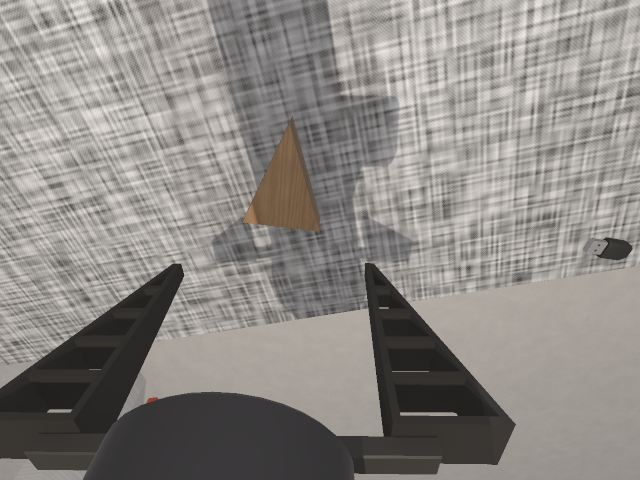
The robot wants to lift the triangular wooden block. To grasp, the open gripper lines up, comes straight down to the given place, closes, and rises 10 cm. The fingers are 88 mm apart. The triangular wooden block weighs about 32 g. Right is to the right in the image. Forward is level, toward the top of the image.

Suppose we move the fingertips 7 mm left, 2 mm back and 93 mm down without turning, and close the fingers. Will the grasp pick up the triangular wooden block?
No

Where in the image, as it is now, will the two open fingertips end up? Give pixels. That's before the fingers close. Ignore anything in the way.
(217, 192) and (343, 191)

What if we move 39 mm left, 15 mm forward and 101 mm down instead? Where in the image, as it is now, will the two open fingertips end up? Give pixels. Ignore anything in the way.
(171, 165) and (297, 164)

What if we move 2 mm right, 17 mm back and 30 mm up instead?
(172, 341) and (373, 342)

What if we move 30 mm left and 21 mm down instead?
(140, 245) and (305, 245)

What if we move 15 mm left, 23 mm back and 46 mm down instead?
(191, 255) and (332, 255)

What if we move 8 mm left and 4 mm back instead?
(167, 275) and (347, 275)

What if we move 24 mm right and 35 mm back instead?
(239, 323) and (405, 324)

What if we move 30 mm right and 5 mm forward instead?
(242, 261) and (428, 260)

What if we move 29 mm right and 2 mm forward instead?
(241, 266) and (426, 266)
